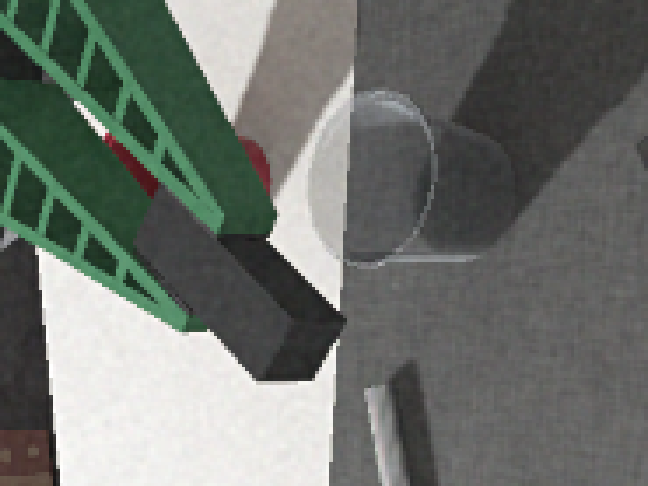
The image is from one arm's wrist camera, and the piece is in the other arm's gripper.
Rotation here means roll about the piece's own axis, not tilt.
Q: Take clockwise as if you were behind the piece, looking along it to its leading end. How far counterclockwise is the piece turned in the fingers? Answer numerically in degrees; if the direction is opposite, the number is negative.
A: 8
